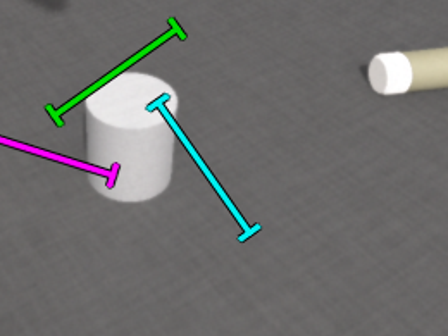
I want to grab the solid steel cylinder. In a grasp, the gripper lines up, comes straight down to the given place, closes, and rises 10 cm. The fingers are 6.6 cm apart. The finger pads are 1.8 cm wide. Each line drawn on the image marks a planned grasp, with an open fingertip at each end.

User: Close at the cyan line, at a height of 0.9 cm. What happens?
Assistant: A finger catches its edge, and pushes it aside.
